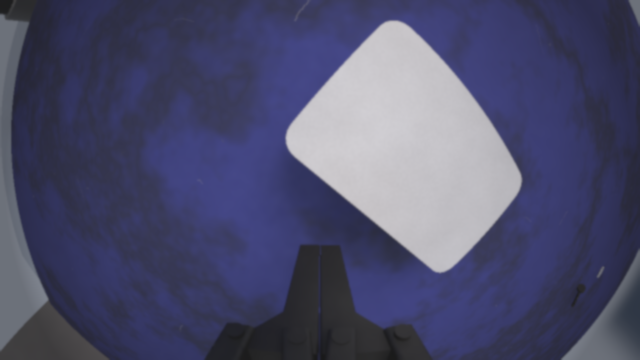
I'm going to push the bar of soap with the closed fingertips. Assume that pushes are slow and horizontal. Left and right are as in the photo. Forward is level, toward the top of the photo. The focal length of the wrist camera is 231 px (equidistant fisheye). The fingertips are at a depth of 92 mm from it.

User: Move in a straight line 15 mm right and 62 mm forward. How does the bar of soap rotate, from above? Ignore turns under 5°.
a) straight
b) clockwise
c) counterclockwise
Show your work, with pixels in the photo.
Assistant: The push goes from [319, 261] to [365, 105].
In the photo, it goes mostly up.
The center of mass is at [418, 157].
The push's line passes left of the center of mass.
Pushing up, left of the center of mass, turns it clockwise.
Answer: b

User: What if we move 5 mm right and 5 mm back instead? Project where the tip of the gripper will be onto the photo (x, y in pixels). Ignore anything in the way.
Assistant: [332, 271]

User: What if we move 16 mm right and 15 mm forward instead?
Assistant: [360, 230]

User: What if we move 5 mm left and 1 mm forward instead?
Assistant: [307, 260]
